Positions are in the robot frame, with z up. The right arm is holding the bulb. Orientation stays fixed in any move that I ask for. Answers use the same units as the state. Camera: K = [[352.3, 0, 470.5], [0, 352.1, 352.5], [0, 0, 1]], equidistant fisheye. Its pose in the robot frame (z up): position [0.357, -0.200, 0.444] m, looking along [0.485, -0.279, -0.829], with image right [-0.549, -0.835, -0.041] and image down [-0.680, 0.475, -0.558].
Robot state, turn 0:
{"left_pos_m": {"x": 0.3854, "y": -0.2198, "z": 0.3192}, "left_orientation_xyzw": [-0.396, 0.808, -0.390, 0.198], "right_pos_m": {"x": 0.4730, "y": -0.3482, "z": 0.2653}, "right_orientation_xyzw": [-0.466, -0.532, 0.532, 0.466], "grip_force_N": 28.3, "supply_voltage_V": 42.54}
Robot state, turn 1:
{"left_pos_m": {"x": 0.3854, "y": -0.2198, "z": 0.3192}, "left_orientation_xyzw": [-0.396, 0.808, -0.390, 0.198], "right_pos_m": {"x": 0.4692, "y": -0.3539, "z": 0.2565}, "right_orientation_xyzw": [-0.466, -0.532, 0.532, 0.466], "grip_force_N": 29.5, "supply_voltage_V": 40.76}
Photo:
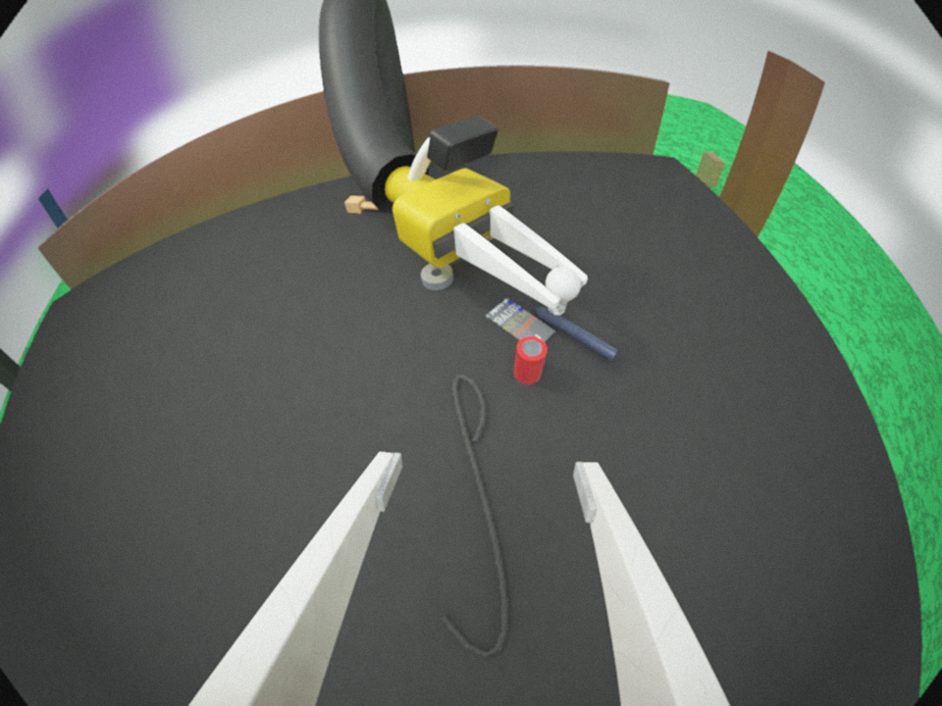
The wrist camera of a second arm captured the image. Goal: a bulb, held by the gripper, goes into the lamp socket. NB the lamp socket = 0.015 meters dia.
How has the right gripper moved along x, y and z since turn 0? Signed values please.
{"x": -0.0038, "y": -0.0057, "z": -0.0088}
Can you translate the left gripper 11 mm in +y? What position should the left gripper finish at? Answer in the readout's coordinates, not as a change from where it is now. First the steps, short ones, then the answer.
Now at {"x": 0.3854, "y": -0.2198, "z": 0.3192}
Move by {"x": 0.0000, "y": 0.0110, "z": 0.0000}
x: 0.3854 + 0.0000 = 0.3854
y: -0.2198 + 0.0110 = -0.2088
z: 0.3192 + 0.0000 = 0.3192
So: {"x": 0.3854, "y": -0.2088, "z": 0.3192}
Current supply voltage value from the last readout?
40.76 V
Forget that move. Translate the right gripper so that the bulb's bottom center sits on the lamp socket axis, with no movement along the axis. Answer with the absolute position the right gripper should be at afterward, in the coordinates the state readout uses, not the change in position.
{"x": 0.4530, "y": -0.3151, "z": 0.2565}
